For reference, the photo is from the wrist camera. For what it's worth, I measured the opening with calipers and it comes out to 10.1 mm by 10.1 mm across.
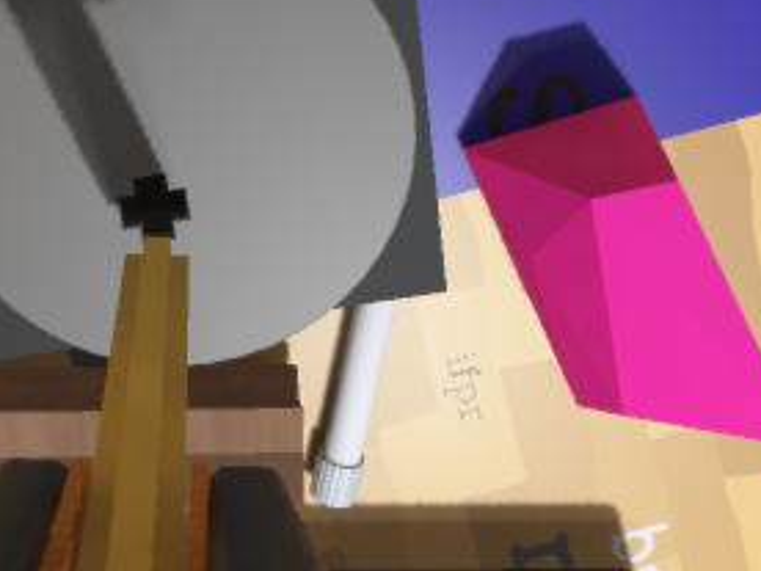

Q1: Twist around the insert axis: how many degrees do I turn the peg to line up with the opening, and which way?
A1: 11°, counterclockwise

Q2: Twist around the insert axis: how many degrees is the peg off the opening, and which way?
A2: 11°, clockwise

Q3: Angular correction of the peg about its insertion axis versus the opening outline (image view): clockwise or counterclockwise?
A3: counterclockwise

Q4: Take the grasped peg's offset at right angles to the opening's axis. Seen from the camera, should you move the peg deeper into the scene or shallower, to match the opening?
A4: Shallower

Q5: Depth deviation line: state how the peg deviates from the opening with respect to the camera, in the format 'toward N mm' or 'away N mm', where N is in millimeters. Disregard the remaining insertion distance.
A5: away 4.3 mm

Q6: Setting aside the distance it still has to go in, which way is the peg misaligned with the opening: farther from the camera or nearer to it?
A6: Farther

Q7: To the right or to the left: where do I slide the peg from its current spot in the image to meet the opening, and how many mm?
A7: To the left, 1.2 mm

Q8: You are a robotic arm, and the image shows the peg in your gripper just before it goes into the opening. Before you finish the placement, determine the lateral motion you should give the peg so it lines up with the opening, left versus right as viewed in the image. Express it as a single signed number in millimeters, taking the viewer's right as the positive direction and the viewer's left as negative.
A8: -1.2 mm
